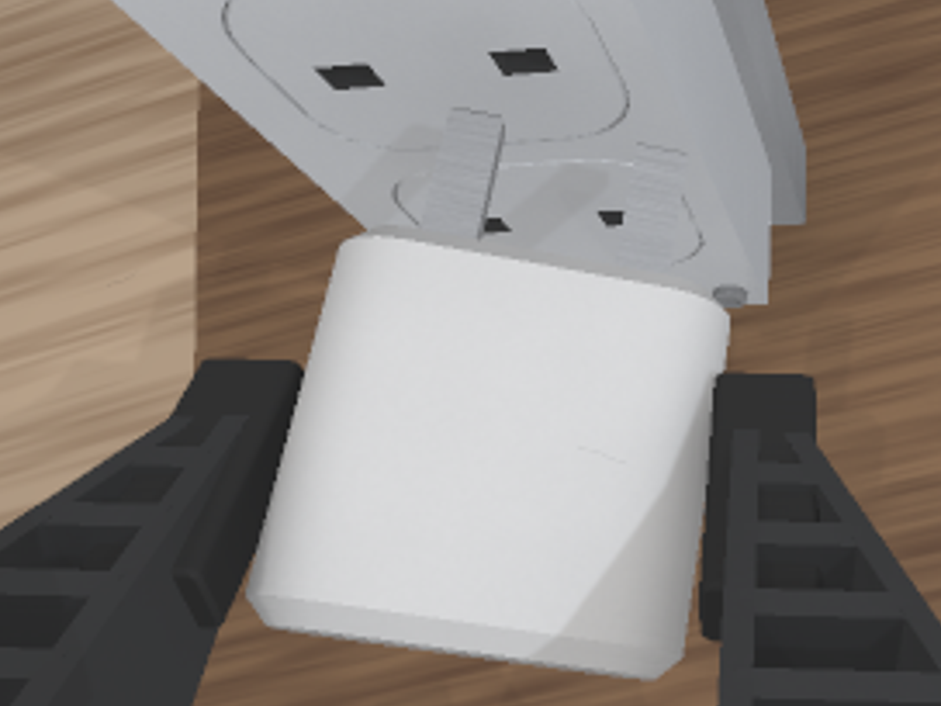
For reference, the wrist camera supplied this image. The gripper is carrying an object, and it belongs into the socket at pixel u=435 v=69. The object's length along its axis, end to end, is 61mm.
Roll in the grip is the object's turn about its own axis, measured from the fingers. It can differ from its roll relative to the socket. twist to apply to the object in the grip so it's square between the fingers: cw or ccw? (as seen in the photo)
ccw
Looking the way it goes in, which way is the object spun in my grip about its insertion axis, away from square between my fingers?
Clockwise
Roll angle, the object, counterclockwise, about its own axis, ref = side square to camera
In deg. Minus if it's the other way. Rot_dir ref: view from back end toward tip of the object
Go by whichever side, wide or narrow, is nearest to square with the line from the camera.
5
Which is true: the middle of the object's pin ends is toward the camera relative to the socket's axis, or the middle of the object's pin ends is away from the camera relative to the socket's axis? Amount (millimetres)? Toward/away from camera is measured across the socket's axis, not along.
away, 0.1 mm
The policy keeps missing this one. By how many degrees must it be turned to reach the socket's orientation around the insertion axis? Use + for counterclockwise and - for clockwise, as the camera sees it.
21°
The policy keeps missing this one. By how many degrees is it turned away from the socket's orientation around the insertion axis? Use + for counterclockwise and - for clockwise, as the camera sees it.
-21°
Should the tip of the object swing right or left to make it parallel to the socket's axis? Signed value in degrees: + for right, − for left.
-5
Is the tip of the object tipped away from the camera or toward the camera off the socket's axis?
toward
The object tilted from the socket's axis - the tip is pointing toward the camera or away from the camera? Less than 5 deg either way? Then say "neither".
neither
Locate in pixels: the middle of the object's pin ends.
[571, 135]
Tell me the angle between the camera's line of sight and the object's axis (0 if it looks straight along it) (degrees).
62 deg
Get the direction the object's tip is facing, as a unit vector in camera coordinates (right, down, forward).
[0.12, -0.94, 0.32]
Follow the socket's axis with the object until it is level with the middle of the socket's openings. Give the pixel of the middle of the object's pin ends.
[575, 95]
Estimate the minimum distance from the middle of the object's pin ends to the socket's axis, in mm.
16.4 mm
